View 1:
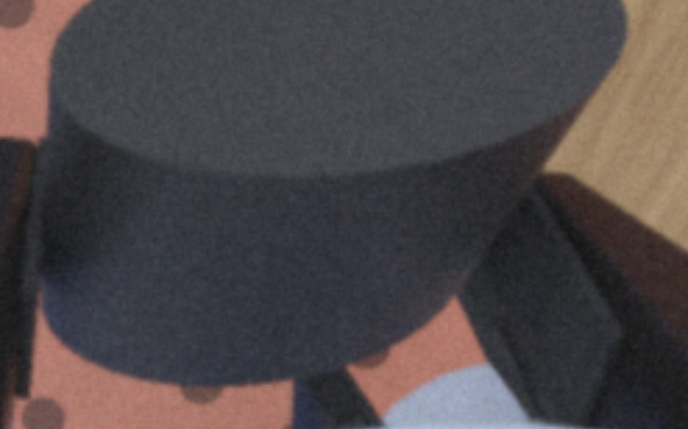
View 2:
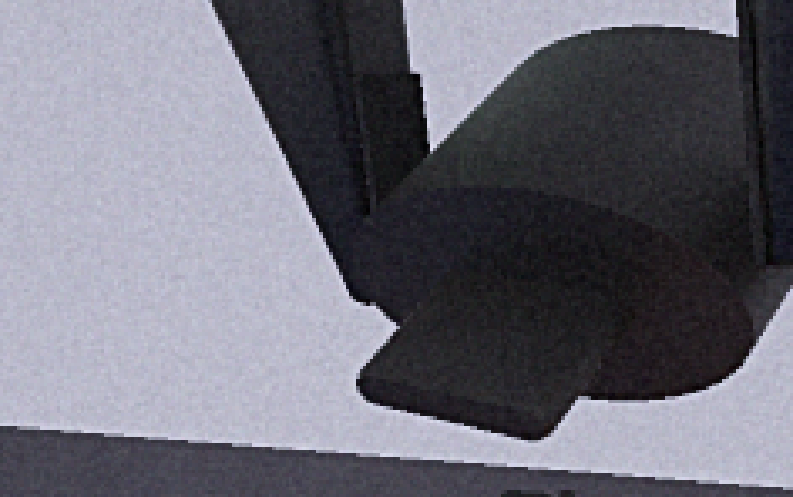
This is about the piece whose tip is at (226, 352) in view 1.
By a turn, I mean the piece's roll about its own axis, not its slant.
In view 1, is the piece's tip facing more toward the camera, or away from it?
Away

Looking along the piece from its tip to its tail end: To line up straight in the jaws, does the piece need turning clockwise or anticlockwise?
Anticlockwise
